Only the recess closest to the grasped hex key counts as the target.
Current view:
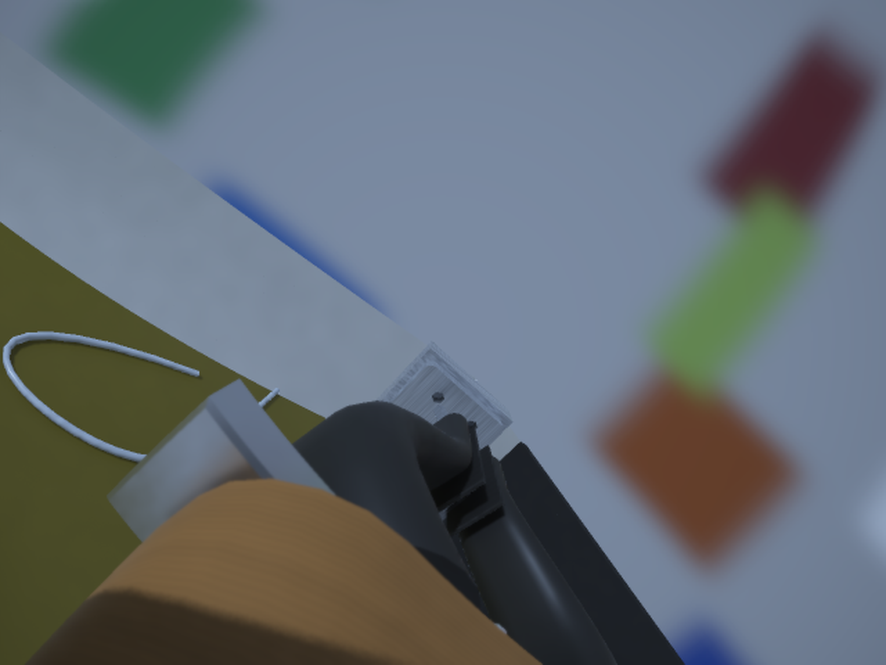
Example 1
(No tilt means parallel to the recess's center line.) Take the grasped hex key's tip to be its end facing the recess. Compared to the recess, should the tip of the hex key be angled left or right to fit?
Right.

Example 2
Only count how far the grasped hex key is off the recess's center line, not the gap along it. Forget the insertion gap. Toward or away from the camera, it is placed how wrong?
Too far away from the camera

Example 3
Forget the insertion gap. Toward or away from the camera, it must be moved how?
Toward the camera
